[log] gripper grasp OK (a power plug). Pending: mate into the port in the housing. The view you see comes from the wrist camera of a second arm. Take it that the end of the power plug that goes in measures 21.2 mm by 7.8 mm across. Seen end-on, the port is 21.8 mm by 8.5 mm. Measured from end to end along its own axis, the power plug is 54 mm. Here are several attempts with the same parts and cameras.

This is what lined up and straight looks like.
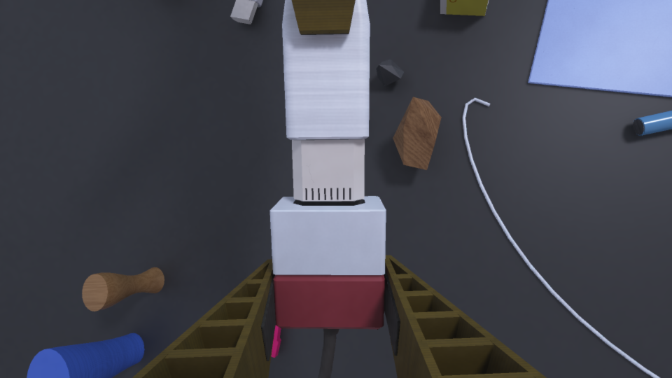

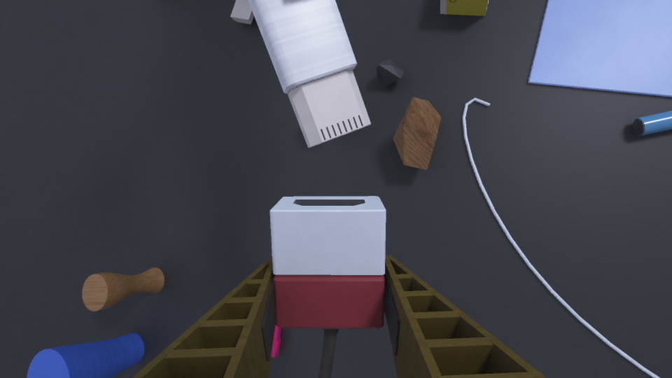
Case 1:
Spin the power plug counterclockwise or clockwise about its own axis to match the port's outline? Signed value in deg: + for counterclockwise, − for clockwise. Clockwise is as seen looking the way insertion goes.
-18
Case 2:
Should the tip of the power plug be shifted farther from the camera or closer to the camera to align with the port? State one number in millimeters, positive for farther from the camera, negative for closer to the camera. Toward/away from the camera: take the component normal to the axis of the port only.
-8.0
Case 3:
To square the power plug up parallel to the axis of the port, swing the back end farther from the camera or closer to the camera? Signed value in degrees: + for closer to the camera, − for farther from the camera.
1
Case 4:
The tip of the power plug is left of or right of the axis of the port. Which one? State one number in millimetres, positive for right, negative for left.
4.0
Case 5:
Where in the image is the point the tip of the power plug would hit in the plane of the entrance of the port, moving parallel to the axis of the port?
(341, 196)
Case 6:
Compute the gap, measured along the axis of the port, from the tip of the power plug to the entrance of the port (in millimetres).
19.8

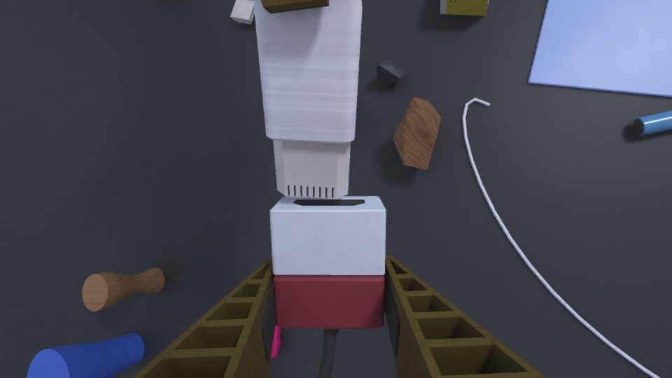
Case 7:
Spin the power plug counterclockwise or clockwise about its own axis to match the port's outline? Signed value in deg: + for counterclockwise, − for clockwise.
2
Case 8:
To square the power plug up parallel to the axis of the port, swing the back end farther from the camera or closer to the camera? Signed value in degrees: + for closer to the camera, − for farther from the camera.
-20
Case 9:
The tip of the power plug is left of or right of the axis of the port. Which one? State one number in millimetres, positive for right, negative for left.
-4.9
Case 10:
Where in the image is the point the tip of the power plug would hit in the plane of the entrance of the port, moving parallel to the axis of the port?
(312, 202)
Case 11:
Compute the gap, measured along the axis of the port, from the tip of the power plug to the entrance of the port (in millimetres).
3.5

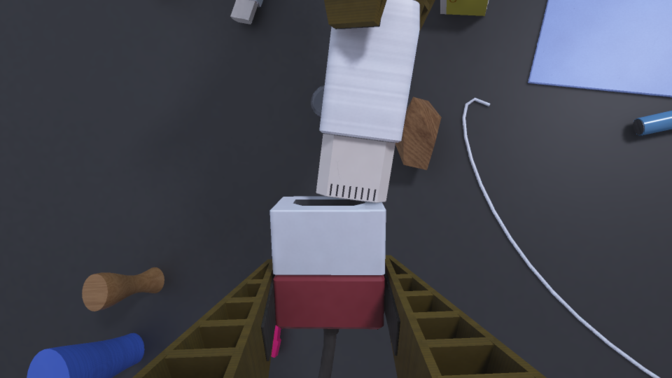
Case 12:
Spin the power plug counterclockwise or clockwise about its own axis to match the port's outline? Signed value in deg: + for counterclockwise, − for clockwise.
-2
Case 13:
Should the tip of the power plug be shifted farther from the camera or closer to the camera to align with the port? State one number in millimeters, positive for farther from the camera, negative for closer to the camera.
0.0
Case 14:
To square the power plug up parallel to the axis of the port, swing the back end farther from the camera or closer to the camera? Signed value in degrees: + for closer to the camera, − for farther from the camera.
0
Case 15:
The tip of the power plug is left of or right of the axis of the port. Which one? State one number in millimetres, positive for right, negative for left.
6.6
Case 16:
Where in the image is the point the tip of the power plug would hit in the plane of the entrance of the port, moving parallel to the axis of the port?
(350, 202)
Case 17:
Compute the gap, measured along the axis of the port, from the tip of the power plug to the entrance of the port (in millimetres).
1.6

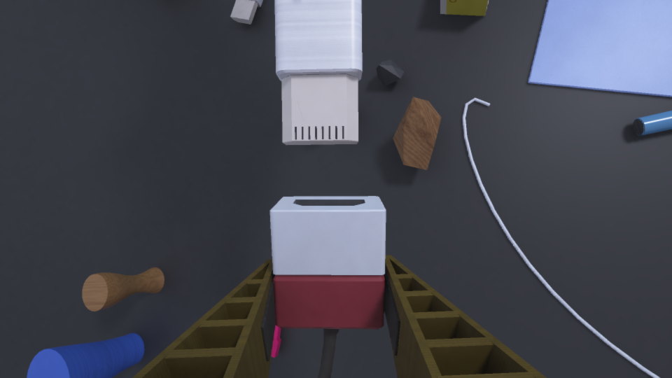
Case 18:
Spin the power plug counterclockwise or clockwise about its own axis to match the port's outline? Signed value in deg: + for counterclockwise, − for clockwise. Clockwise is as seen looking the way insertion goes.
0
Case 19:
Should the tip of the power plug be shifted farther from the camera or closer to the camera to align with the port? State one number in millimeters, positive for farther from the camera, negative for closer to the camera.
3.7
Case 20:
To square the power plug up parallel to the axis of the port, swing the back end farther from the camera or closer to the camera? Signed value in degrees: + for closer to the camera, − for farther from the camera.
9
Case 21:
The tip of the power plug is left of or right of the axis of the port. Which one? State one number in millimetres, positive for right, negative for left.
-2.2
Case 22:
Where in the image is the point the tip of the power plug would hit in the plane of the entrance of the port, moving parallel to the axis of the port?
(321, 205)
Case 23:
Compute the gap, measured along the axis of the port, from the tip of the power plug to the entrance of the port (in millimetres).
18.0

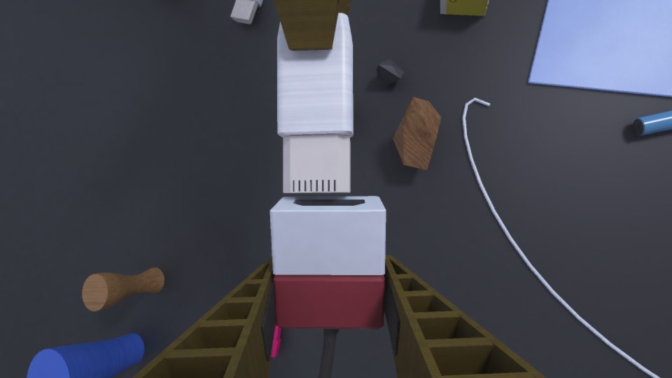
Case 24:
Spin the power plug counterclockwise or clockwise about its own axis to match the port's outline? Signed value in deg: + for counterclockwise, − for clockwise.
5
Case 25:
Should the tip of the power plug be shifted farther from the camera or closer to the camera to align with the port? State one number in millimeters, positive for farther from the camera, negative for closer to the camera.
-4.9
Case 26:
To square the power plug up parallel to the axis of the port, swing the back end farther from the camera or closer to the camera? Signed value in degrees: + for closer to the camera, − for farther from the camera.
11
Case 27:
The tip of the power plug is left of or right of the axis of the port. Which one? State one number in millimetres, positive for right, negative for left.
-3.9
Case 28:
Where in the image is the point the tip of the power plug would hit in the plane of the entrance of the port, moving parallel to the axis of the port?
(316, 199)
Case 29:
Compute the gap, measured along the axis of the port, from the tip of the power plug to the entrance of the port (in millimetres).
2.0

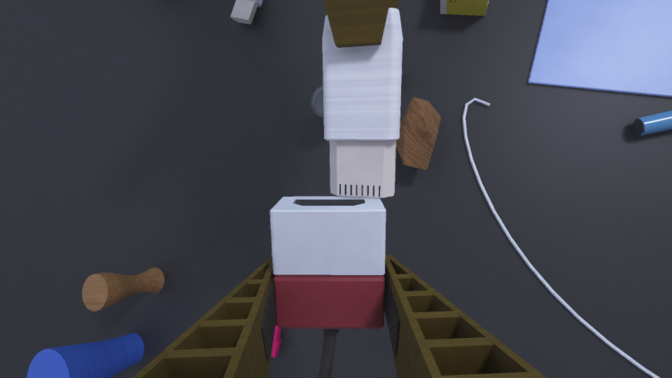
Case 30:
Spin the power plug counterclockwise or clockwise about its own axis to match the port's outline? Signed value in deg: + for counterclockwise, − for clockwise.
13
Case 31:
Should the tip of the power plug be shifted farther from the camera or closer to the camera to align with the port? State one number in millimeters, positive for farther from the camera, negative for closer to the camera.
-9.7
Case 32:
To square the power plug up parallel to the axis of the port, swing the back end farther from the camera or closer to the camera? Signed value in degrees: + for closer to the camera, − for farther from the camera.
-2
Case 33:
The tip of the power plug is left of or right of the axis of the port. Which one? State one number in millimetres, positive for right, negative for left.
10.3
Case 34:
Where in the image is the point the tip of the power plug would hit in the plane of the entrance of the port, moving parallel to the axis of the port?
(361, 195)
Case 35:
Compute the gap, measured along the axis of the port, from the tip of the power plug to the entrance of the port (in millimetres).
0.5
